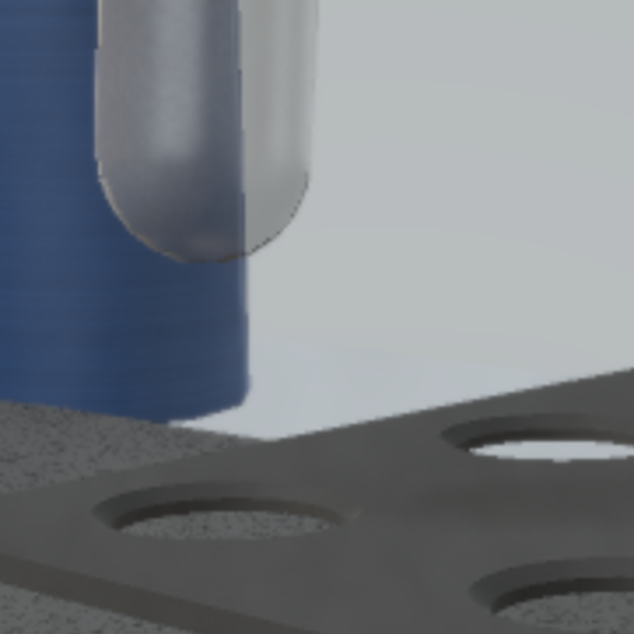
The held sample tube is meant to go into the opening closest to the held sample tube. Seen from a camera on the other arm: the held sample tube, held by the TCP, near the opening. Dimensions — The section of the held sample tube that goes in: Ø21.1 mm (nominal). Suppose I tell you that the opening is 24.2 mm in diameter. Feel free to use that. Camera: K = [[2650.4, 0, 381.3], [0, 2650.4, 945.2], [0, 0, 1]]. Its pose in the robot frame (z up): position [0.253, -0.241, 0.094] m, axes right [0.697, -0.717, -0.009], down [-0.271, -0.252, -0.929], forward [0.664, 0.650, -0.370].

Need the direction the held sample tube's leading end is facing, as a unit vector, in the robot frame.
[-0.11, -0.03, -0.99]

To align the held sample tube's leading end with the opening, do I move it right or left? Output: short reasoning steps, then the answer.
Leading end at (202, 262), opening at (227, 508)
Gap along the axis ≈ 25.4 mm
Pushed straight in, it lands at (210, 518)
Its miss has a component of 16.8 px left
Scale that way ≈ 9.8 px/mm
Offset = 16.8 / 9.8 = 1.7 mm
So: right

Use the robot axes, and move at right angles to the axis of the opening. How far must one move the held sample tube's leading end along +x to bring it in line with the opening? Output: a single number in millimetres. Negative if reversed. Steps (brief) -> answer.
Move right ≈ 1.7 mm, along [0.74, -0.67, 0.00]
Move farther from the camera ≈ 4.3 mm, along [0.67, 0.74, 0.00]
x: 1.7 × 0.74 + 4.3 × 0.67 = 4.1 mm
So: 4.1

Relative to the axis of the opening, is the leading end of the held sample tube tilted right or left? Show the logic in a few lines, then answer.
Leading end at (202, 262)
20 mm back along its center line: (207, 47)
If it were straight, that would be at (194, 46)
The difference has a component of 12.8 px right
At about 10.49 px/mm, that's 12.8 / 10.49 = 1.2 mm
Its tail end leans asin(1.2 / 20) = 3° that way, so its leading end points left
So: left

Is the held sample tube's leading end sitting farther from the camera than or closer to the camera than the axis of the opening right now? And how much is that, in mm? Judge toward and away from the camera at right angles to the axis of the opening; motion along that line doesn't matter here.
4.3 mm closer

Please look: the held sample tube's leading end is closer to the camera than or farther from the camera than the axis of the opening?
closer

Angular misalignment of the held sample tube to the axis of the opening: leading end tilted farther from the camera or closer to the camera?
closer

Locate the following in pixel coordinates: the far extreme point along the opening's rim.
(226, 484)

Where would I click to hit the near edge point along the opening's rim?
(228, 535)

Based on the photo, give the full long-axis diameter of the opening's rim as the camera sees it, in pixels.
234

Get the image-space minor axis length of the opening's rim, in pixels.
50

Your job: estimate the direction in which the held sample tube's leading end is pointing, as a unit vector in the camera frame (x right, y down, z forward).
[-0.05, 0.96, 0.27]

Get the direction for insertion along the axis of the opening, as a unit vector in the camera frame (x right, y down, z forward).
[0.01, 0.93, 0.37]
